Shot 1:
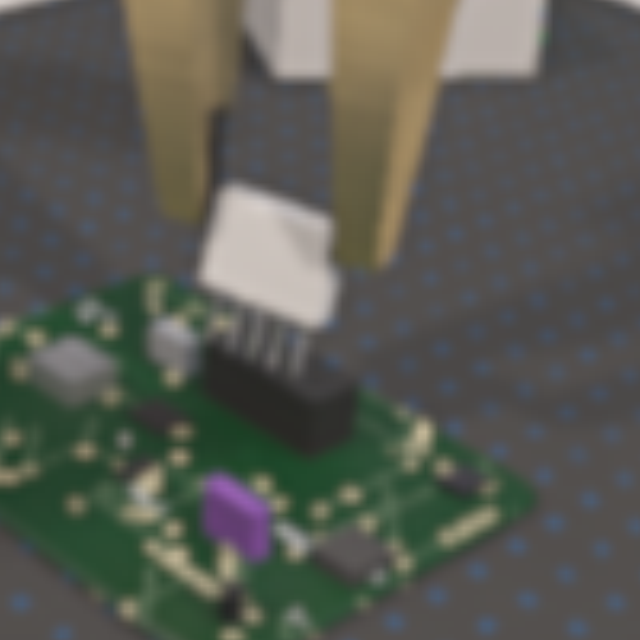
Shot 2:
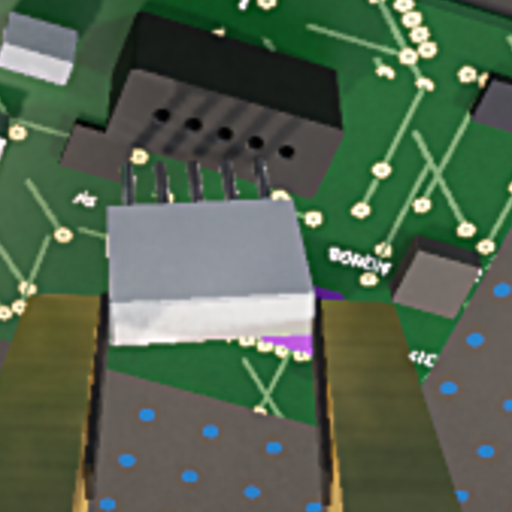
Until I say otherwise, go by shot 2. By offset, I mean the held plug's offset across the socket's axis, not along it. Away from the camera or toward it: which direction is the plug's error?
Away from the camera.
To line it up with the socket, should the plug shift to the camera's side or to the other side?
the camera's side
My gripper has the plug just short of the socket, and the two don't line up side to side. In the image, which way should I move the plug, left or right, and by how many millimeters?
Right, 3.3 mm
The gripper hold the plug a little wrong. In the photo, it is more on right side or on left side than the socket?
Left side
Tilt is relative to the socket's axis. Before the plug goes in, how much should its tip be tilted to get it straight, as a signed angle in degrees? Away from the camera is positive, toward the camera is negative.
-7°
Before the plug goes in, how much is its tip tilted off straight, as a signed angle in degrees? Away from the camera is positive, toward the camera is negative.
+7°
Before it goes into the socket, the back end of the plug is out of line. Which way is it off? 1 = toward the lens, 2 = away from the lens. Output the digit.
1
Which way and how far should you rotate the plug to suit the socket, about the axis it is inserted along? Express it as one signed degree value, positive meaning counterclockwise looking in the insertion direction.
-19°
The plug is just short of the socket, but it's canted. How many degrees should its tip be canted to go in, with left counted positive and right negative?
-6°
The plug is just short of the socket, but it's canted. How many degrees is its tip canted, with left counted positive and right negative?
+6°
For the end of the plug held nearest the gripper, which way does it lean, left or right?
right
